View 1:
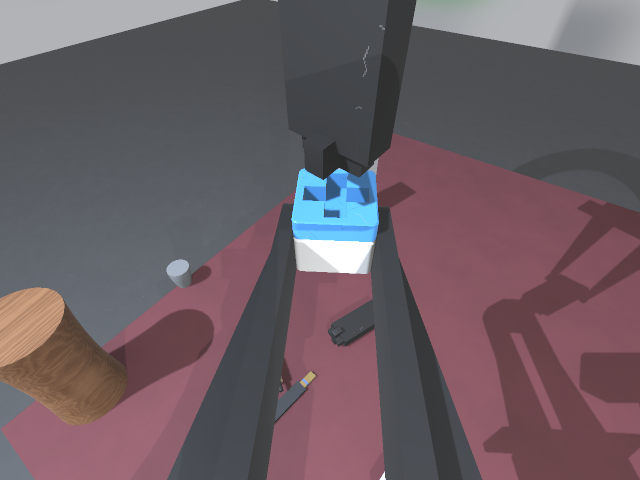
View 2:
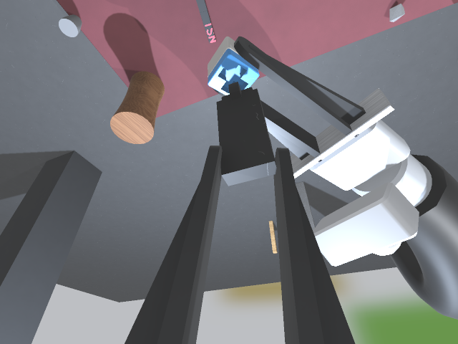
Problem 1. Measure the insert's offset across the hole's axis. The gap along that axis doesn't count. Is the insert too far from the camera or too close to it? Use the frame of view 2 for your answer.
Too far from the camera, by 2 mm.
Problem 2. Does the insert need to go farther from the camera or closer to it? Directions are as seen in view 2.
Closer to the camera, by 2 mm.
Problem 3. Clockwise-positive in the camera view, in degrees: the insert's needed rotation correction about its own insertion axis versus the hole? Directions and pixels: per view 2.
-36°
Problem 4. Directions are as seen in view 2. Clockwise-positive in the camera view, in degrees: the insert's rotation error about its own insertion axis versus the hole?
36°
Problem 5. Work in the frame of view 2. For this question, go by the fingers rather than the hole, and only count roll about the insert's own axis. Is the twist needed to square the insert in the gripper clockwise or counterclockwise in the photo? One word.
clockwise
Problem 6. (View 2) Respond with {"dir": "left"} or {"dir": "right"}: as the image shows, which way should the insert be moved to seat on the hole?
{"dir": "left"}
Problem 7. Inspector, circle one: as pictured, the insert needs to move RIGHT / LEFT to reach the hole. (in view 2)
Left
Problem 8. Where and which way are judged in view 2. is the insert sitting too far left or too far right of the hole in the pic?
too far right
